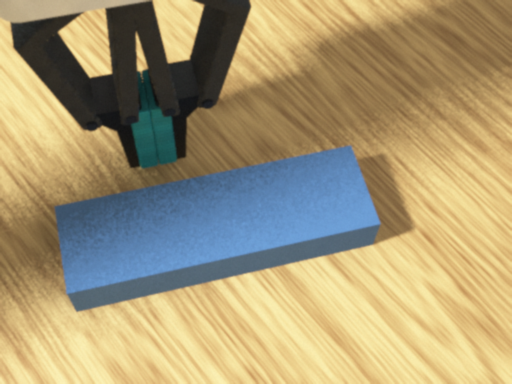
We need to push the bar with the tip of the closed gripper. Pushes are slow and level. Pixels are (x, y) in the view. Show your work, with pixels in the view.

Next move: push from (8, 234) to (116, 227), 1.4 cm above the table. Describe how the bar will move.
Center of mass: (217, 226)
Looking along the push, its line passes 0.1 cm left of the center of mass.
That leaves almost no lever to turn it.
Answer: It slides along with almost no turn.
